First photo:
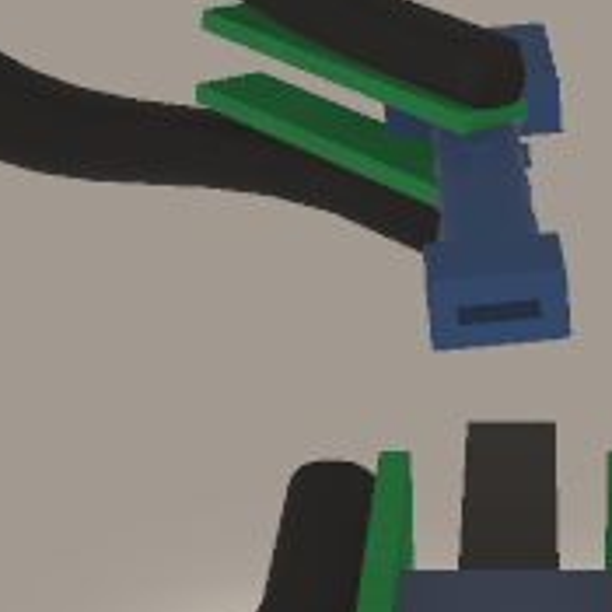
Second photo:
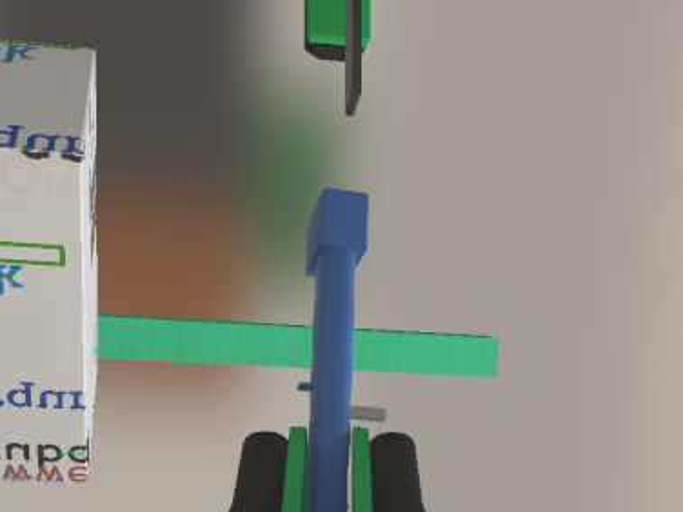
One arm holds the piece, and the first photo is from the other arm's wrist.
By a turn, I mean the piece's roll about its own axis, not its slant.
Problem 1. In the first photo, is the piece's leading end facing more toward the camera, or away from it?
toward
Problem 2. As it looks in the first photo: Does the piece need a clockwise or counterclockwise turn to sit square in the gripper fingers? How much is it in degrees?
13° clockwise
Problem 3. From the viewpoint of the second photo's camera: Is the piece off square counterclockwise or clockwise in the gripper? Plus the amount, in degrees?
13° clockwise
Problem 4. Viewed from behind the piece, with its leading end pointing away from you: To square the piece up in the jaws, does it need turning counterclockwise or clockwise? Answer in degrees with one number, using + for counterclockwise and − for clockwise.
13
